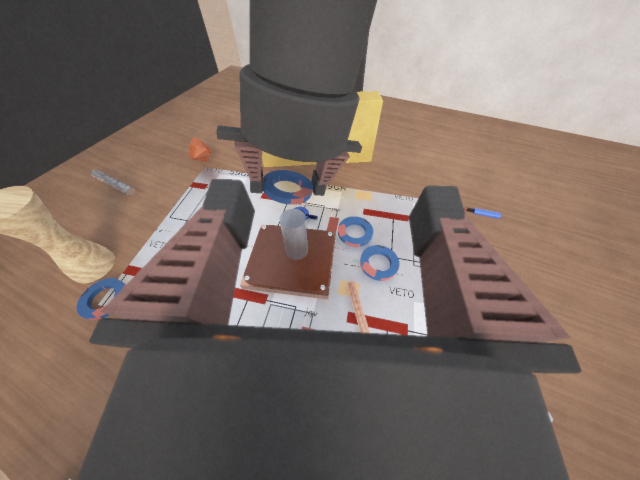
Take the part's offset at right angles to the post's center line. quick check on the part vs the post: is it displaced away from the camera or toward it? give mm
away from the camera, 9.8 mm

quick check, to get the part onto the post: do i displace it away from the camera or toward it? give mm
toward the camera, 9.8 mm

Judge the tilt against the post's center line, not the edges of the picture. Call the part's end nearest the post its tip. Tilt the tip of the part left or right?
Right

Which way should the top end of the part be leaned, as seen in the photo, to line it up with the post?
Left

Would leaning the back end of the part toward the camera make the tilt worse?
No

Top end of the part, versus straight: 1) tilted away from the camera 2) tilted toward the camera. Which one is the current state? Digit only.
1

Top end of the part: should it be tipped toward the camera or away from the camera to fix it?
toward
